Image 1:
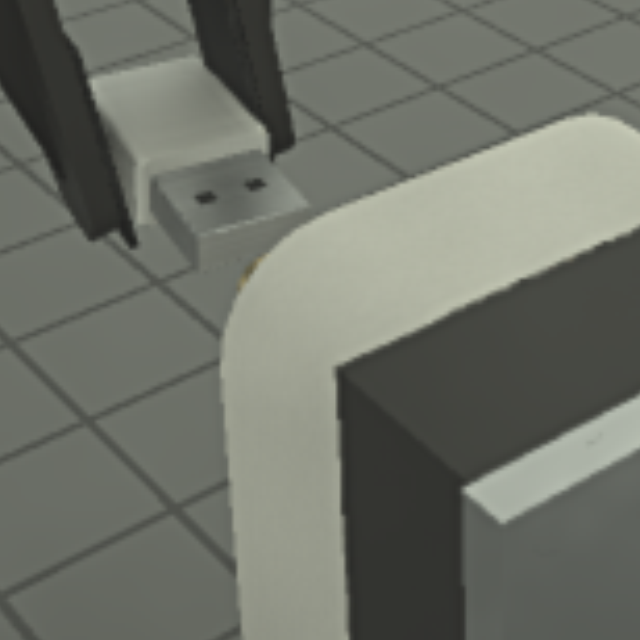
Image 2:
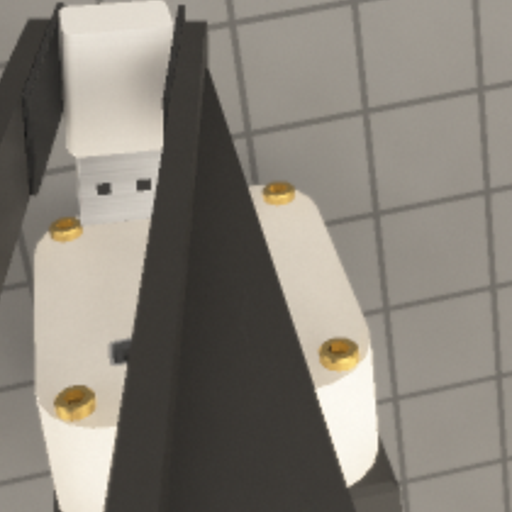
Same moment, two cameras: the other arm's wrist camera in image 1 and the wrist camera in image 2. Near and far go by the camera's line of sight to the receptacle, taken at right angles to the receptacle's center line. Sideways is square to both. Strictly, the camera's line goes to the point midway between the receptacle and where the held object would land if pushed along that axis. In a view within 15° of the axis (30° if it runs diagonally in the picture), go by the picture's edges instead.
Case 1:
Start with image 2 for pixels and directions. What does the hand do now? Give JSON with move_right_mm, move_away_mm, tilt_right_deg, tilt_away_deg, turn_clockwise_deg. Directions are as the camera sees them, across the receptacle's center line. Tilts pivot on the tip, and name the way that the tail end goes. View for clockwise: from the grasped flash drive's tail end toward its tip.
{"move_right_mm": 1.6, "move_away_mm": 0.0, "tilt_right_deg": -6, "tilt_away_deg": 4, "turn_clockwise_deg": 2}
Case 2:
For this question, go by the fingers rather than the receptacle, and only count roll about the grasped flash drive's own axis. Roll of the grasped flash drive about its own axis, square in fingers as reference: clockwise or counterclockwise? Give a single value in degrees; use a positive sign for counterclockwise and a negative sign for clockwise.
+13
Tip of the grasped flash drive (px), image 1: [254, 239]
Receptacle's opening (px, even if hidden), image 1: [396, 338]
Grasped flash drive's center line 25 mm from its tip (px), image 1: [156, 119]
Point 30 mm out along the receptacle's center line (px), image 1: [230, 202]
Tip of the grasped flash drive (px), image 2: [123, 213]
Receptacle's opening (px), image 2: [155, 346]
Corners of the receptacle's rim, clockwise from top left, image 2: [111, 343], [196, 328], [200, 348], [113, 364]
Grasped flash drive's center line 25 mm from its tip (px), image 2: [116, 49]
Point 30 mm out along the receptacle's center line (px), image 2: [127, 162]
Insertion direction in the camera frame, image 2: [0.10, 0.92, 0.38]
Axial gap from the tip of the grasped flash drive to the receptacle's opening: 22.4 mm
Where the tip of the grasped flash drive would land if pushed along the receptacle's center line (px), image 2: [144, 348]
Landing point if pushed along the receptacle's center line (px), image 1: [381, 344]
